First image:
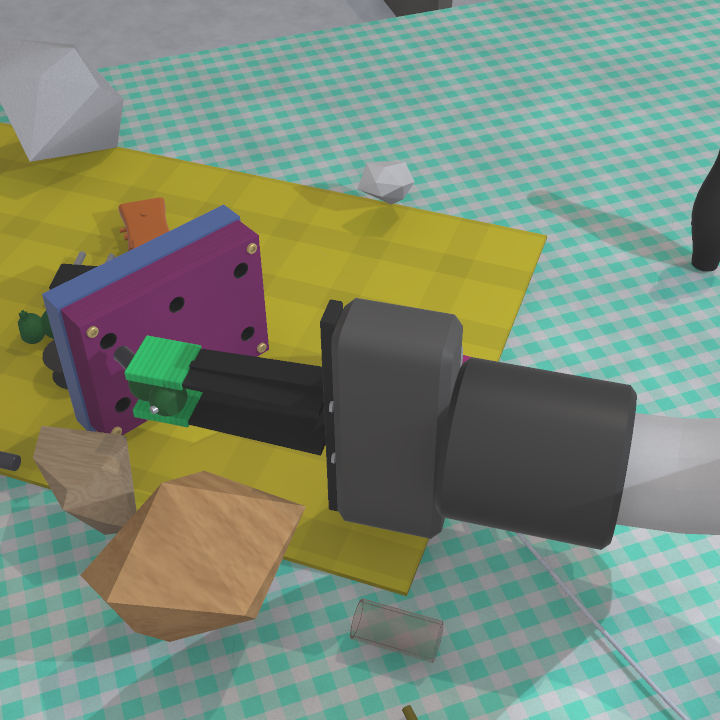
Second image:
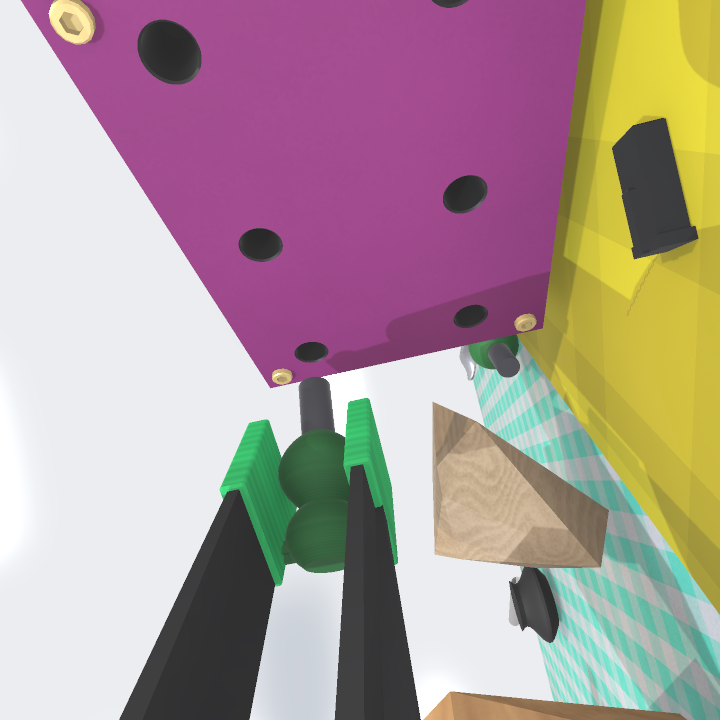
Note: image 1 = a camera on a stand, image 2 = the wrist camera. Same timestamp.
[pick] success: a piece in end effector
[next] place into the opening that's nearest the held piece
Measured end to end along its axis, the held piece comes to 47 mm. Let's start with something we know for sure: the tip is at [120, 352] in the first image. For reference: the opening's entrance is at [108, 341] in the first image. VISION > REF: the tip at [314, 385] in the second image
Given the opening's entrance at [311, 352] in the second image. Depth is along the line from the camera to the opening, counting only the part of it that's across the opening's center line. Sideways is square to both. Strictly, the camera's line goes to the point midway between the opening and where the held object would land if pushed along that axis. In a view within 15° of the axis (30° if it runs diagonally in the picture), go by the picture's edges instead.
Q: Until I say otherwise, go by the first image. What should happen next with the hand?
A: It's lined up and straight, so slide it straight in.
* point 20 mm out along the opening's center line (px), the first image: [130, 362]
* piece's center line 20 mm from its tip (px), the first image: [143, 374]
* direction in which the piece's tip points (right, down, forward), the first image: [-0.66, -0.51, 0.54]
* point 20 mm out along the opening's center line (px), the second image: [316, 413]
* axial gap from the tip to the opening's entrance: 11.2 mm
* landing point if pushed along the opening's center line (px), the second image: [311, 352]
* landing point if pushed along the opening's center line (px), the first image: [108, 341]
